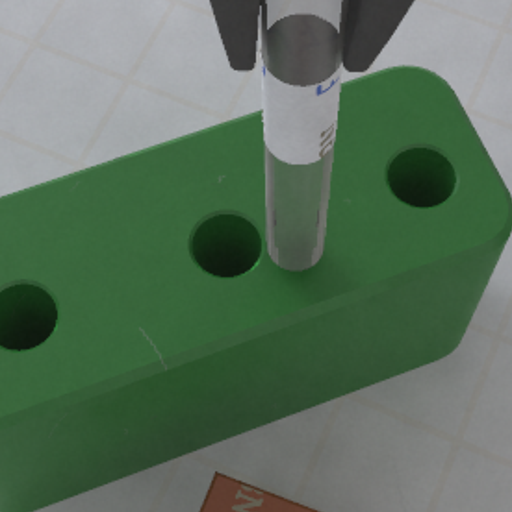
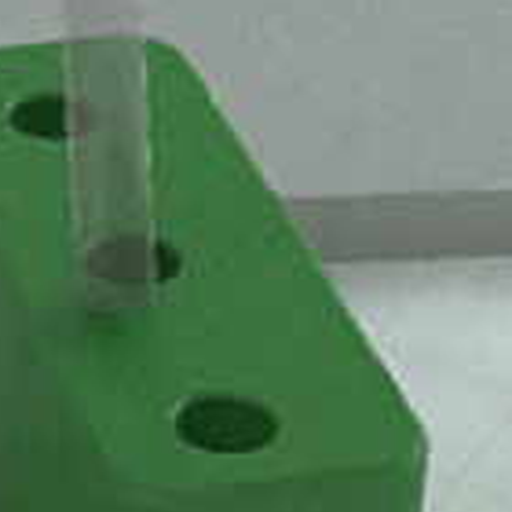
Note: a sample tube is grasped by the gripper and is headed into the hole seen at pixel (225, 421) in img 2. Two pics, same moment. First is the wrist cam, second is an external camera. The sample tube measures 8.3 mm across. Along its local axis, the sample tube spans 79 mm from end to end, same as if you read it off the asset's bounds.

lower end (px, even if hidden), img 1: (295, 246)
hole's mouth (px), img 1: (422, 175)
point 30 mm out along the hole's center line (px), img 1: (453, 66)
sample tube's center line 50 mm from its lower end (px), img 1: (300, 89)
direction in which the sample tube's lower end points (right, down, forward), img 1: [0.04, 0.36, 0.93]
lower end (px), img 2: (116, 294)
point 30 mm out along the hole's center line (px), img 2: (243, 170)
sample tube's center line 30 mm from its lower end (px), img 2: (103, 44)
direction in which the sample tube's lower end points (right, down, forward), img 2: [0.08, 0.89, 0.46]
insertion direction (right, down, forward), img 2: [-0.01, 0.87, 0.50]
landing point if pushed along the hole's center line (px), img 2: (116, 307)
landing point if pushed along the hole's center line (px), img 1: (294, 251)
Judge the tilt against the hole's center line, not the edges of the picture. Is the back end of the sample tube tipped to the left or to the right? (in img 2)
left
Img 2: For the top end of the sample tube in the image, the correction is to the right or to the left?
right
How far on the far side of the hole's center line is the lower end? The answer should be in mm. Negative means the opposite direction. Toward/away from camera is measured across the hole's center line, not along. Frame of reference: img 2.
+19.9
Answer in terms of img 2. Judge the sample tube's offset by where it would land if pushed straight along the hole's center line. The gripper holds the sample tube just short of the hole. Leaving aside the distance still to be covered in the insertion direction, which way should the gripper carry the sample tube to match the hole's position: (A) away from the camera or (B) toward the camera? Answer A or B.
B
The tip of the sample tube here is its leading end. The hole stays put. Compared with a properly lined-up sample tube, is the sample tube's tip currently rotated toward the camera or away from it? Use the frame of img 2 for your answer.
The tip is rotated 2° toward the camera.
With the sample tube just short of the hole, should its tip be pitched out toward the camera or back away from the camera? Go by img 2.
Back away from the camera
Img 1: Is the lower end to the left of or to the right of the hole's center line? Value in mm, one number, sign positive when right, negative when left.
-16.3
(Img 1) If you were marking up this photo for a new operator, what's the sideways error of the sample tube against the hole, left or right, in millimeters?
Left, 16.3 mm
